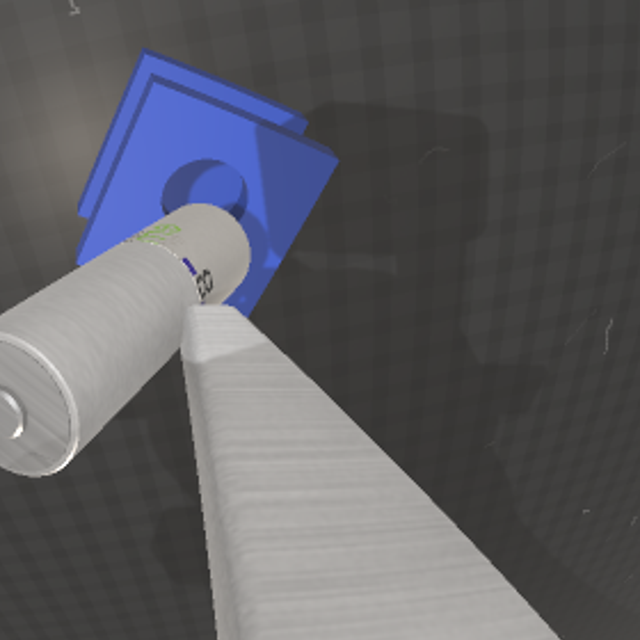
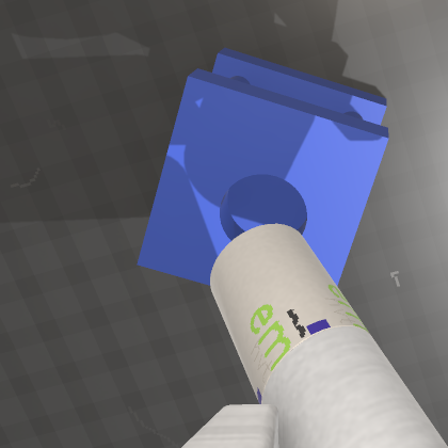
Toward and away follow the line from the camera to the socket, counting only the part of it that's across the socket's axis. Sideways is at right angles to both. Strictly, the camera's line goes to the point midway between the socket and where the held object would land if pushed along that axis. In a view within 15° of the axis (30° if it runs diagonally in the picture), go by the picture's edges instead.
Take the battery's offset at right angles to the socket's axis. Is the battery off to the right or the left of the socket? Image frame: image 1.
It's off to the left.
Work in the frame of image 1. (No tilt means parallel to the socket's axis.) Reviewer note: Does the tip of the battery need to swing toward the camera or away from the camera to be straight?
The tip needs to swing 21° toward the camera.
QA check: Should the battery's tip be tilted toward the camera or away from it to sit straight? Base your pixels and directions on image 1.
The tip should be tilted 21° toward the camera.
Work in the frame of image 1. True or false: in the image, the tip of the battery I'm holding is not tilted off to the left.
True
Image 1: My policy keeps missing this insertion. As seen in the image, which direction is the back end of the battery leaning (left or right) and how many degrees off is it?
Left, 23 degrees
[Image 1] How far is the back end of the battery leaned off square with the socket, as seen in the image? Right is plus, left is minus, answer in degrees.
-23°
